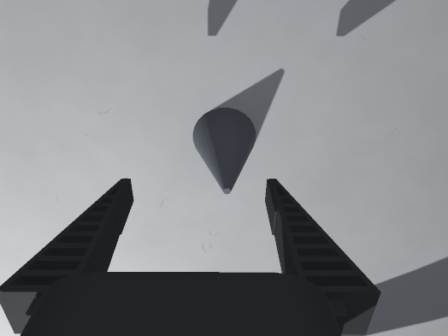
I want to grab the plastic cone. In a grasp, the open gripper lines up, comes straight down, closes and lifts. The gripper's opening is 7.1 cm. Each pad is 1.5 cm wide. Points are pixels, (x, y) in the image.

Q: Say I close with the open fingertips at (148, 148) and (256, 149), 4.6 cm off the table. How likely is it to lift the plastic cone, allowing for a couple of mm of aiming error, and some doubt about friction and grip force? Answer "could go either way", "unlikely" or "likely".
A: unlikely
